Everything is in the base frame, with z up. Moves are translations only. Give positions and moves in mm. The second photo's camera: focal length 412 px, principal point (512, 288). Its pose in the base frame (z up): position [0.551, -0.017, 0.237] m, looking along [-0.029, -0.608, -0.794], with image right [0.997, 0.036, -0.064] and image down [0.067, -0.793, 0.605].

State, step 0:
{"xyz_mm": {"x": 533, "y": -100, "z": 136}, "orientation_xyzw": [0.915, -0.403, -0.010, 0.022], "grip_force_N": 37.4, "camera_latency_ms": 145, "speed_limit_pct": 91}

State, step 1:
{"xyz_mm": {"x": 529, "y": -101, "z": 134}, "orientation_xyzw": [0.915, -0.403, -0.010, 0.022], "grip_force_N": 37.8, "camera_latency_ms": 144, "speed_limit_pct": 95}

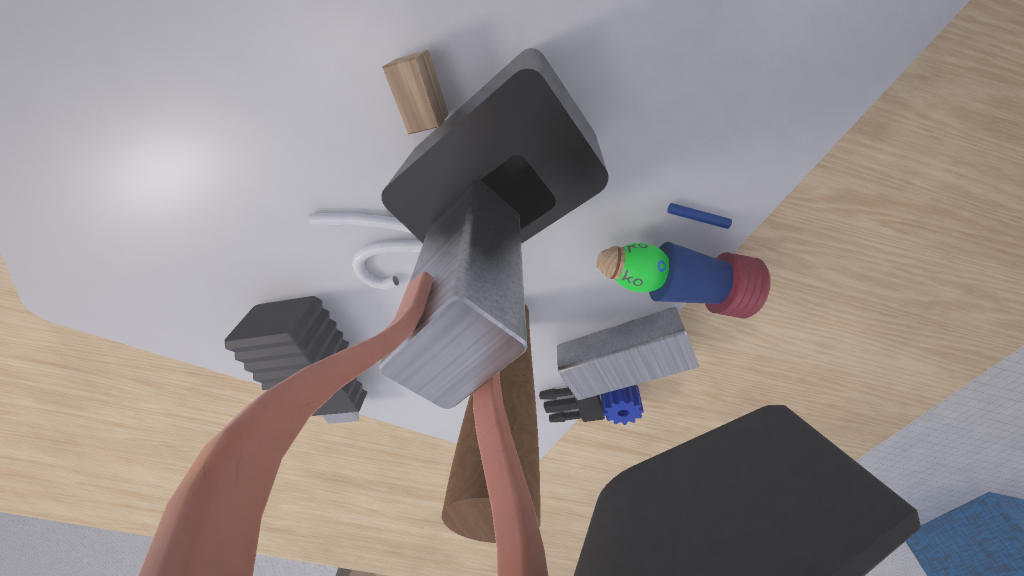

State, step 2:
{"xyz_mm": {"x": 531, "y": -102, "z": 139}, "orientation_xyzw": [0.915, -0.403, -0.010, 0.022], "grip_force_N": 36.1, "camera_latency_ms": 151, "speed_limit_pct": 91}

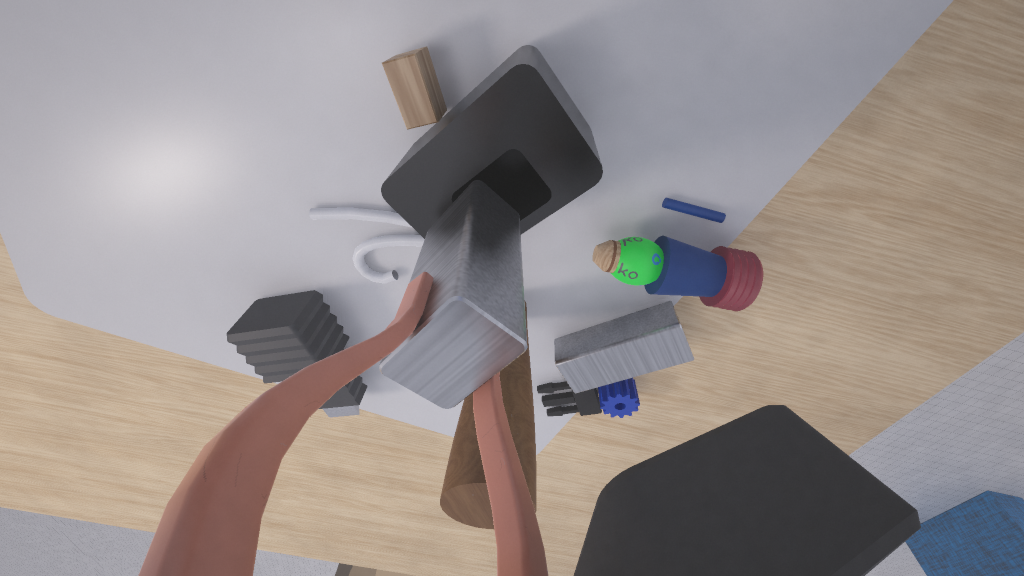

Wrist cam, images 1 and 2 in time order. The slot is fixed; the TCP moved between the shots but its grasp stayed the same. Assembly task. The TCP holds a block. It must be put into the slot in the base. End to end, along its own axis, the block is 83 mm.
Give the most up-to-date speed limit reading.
91%

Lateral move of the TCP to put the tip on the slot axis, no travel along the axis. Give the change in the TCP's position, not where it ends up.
{"x": 11, "y": 10, "z": 0}

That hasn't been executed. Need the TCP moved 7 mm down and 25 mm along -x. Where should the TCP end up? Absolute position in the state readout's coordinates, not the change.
{"x": 506, "y": -102, "z": 132}

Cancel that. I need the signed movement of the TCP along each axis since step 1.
{"x": 2, "y": -1, "z": 5}
